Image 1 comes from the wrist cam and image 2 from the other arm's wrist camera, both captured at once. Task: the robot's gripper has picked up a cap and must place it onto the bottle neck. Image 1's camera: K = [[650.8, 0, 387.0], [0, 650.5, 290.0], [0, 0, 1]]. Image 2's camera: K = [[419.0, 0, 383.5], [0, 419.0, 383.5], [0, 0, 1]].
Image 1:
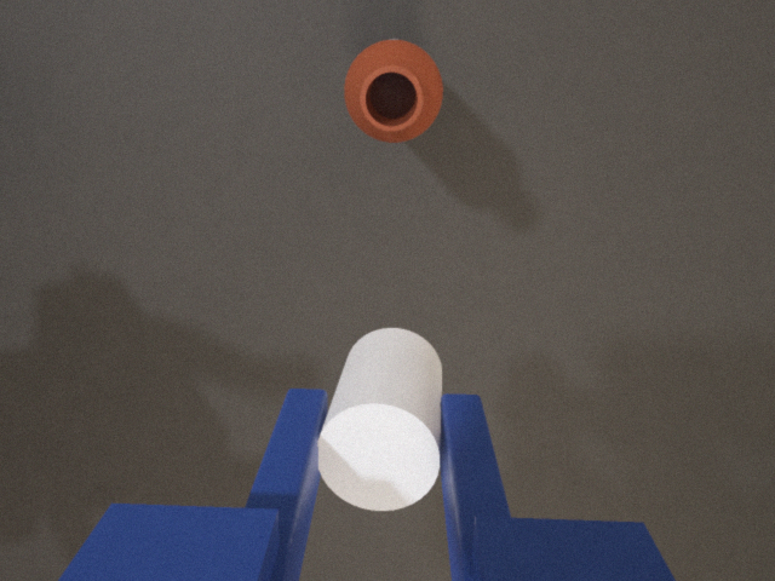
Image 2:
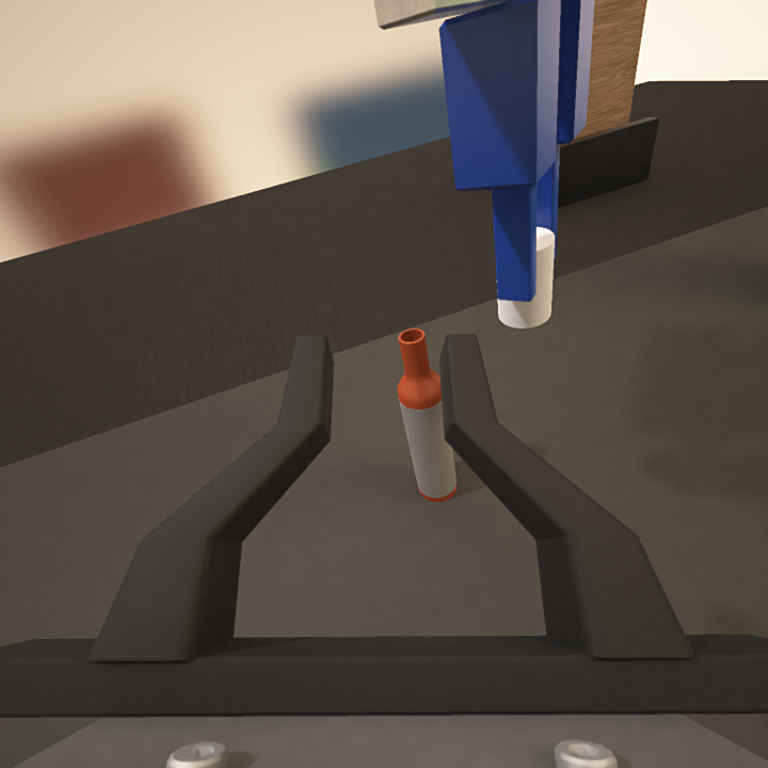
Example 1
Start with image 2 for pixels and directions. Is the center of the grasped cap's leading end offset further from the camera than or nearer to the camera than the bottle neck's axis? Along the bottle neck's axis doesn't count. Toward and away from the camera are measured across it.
nearer

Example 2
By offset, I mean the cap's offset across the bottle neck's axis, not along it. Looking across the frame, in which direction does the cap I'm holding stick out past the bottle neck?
To the right.

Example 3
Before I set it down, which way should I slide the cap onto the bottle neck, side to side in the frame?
Left

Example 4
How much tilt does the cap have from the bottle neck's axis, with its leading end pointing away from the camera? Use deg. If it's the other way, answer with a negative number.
4
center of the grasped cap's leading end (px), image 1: [393, 372]
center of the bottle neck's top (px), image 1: [391, 99]
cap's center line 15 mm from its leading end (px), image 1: [385, 417]
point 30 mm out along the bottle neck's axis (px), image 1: [387, 112]
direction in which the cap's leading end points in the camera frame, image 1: [0.09, -0.33, 0.94]
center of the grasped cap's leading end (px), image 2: [524, 314]
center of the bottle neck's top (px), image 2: [411, 335]
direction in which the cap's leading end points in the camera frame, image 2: [0.22, 0.72, 0.66]
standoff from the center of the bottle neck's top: 14.5 mm
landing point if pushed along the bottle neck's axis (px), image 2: [523, 349]
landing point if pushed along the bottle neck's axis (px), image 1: [394, 337]

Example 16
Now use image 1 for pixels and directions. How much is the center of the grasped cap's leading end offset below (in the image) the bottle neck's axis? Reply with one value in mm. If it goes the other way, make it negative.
43.6

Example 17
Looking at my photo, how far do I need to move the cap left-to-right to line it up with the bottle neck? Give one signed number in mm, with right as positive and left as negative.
-0.7 mm
